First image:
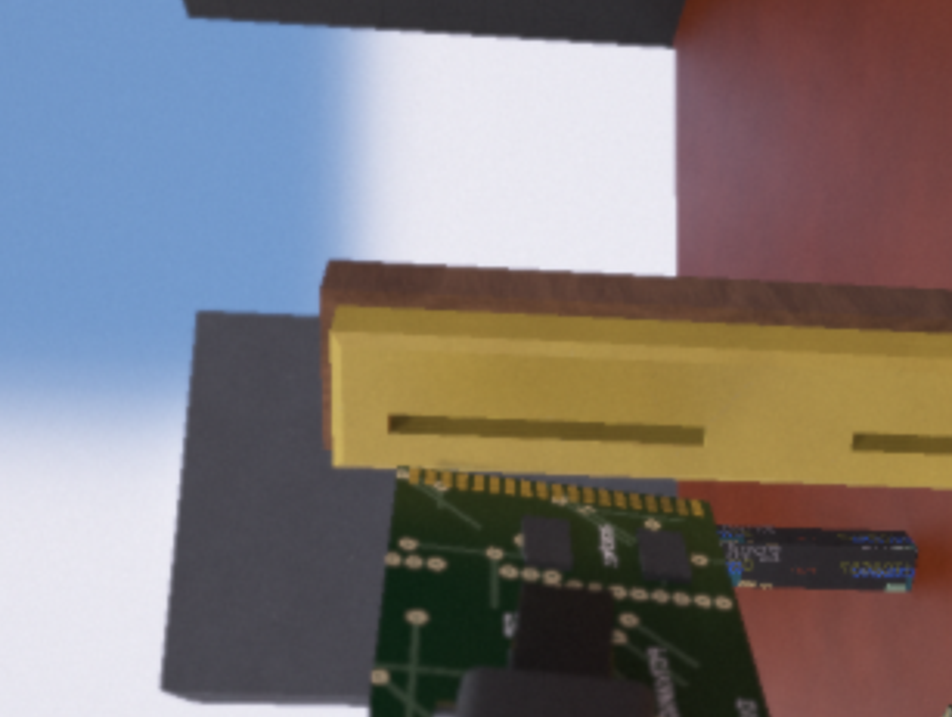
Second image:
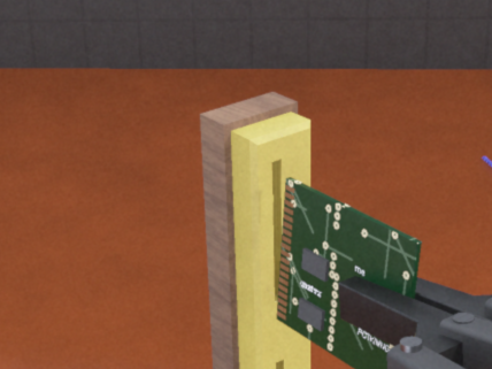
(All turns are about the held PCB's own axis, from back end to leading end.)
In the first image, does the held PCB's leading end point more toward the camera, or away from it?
Away
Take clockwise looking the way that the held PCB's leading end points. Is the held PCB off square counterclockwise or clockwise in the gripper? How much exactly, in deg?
Clockwise, 5 degrees
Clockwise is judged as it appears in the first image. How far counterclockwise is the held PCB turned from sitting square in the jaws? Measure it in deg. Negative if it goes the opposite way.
-5
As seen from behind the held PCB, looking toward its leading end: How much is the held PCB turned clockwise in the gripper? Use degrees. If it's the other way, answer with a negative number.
+5
